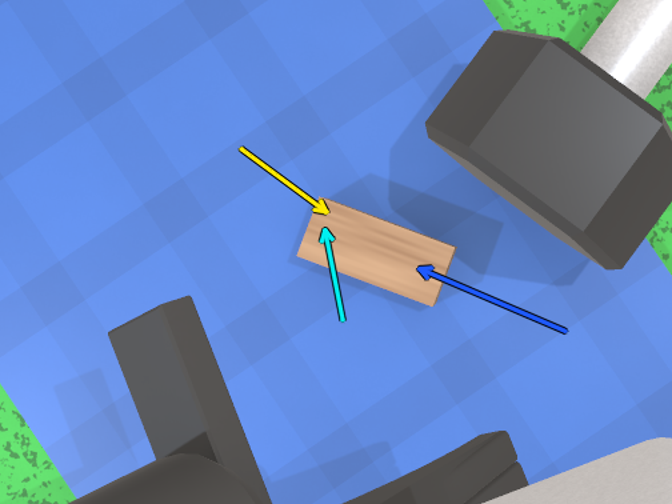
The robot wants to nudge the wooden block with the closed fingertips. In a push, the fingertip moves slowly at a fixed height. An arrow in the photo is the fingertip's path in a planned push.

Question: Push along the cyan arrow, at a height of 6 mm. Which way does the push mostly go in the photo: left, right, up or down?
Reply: up

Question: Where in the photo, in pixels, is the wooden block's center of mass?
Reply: (378, 251)

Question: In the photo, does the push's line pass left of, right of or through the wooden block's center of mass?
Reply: Left of it

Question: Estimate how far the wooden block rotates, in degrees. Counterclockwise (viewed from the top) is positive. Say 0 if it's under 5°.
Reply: -32
